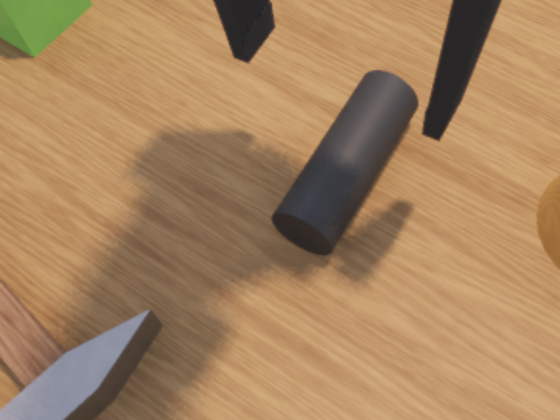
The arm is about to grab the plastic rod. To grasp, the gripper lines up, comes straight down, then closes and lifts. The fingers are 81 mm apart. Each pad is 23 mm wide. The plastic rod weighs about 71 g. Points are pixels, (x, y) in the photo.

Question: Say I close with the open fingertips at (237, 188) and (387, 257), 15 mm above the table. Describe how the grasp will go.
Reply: It's held firmly, and lifts cleanly.
